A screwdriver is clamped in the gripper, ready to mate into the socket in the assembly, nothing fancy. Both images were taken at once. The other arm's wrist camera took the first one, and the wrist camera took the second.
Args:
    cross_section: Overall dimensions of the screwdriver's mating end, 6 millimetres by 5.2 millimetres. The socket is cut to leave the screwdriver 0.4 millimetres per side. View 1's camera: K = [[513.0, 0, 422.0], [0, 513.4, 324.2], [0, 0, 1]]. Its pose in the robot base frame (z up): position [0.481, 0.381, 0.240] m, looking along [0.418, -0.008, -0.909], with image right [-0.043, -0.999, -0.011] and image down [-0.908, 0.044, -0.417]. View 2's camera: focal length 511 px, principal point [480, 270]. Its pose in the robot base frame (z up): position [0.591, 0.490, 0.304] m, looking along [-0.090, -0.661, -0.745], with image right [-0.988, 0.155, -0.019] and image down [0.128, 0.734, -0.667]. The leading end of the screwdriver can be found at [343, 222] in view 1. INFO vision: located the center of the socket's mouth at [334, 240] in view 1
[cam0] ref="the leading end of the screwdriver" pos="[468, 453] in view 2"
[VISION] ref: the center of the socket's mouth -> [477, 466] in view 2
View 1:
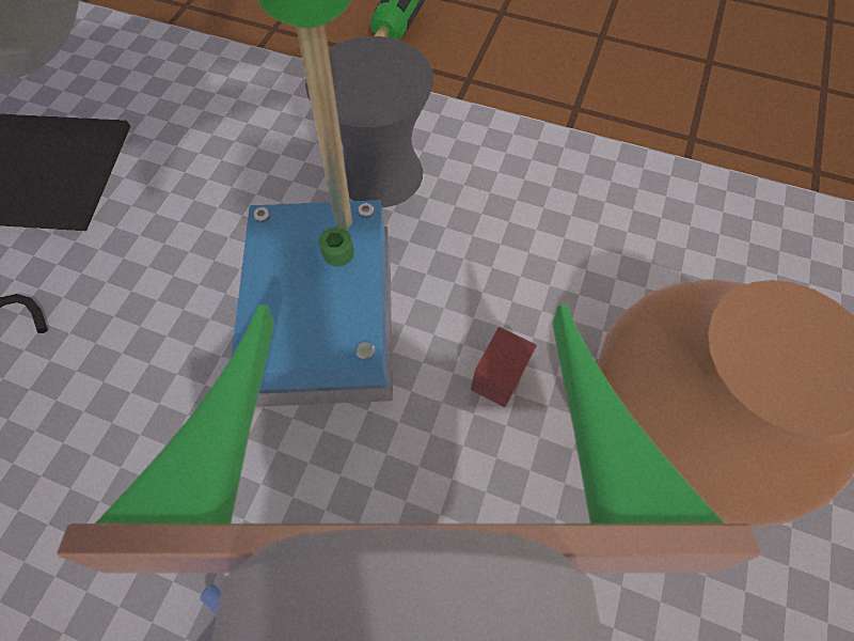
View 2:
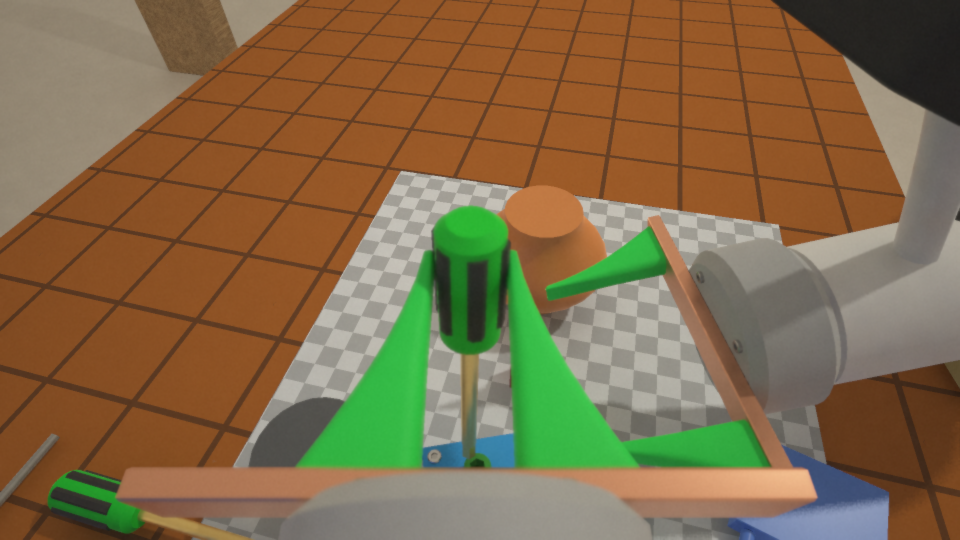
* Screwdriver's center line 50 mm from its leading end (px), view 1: [324, 110]
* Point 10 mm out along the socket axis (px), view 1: [329, 222]
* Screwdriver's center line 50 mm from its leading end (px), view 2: [469, 385]
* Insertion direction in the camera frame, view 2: [0.02, 0.67, 0.74]
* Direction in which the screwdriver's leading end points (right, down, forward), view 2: [-0.02, 0.71, 0.70]
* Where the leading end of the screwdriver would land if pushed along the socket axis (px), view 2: [469, 458]
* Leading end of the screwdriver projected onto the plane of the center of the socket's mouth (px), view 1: [346, 232]
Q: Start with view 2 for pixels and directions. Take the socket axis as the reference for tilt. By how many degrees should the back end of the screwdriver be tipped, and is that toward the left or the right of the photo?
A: 2°, toward the left.
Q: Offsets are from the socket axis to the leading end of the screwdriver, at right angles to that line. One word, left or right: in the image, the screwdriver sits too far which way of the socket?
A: left
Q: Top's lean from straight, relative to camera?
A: 4° away from the camera.
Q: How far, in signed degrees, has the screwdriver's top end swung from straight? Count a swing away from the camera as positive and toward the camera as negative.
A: +4°
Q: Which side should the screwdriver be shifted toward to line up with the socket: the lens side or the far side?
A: the lens side
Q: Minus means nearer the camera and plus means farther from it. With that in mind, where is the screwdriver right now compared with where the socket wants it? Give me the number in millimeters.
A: +3.6 mm
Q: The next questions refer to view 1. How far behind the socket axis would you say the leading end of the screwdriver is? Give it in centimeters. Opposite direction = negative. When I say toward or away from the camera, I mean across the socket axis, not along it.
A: 0.19
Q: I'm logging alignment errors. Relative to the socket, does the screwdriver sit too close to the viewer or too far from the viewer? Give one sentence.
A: It sits too far from the viewer.
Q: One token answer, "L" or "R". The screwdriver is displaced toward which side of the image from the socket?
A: R
